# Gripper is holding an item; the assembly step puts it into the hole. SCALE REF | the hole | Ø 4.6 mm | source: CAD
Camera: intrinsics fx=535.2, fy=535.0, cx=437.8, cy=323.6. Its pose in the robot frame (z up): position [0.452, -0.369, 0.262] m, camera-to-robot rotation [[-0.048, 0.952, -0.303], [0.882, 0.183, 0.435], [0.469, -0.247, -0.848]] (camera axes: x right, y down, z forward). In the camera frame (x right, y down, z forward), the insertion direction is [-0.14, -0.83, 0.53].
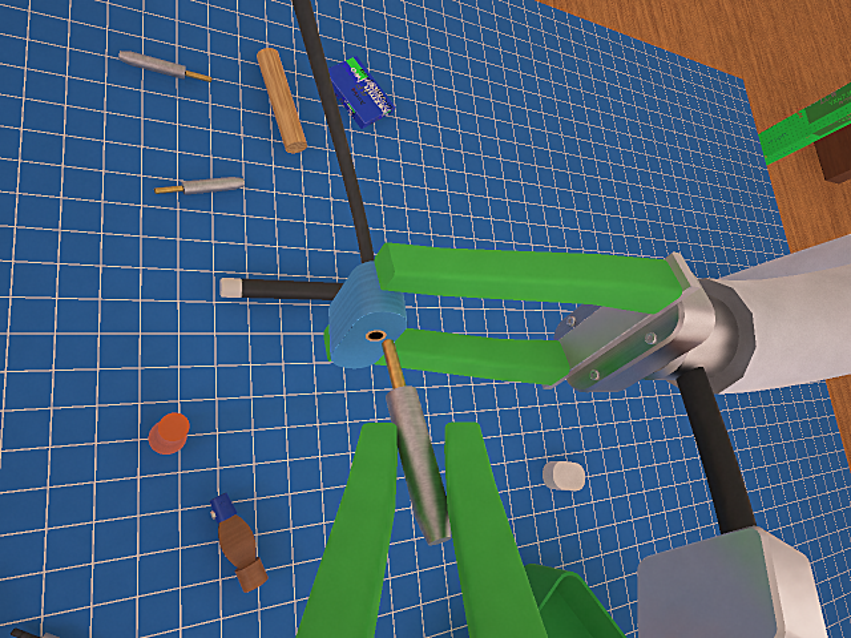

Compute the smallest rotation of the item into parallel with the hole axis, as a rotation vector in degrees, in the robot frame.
[2, 3, -6]
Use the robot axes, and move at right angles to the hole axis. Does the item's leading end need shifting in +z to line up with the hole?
No
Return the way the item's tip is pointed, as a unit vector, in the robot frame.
[-0.92, -0.16, -0.36]
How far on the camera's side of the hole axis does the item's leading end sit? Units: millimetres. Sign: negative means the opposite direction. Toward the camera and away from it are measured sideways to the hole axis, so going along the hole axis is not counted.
+3.7
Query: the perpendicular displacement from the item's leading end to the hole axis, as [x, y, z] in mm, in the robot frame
[1.5, -1.4, -4.5]
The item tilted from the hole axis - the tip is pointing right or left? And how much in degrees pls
Left, 7 degrees
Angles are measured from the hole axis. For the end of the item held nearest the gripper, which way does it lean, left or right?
right
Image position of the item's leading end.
(387,341)
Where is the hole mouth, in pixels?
(375,335)
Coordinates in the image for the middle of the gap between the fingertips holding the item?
(421,439)
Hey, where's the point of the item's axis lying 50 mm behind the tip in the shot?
(430,505)
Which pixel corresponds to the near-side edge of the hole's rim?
(375,331)
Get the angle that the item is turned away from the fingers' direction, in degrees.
28 degrees
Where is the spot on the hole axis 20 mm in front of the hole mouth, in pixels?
(381,393)
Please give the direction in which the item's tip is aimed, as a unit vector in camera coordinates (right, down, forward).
[-0.27, -0.81, 0.52]
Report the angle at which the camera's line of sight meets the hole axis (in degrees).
58 degrees
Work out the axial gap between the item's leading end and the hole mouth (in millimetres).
4.7 mm
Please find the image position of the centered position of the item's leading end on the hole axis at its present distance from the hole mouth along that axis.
(377,348)
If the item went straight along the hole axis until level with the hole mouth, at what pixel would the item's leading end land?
(386,328)
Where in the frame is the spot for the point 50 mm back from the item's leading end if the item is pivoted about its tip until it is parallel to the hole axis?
(405,510)
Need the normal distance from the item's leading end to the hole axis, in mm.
5.0 mm
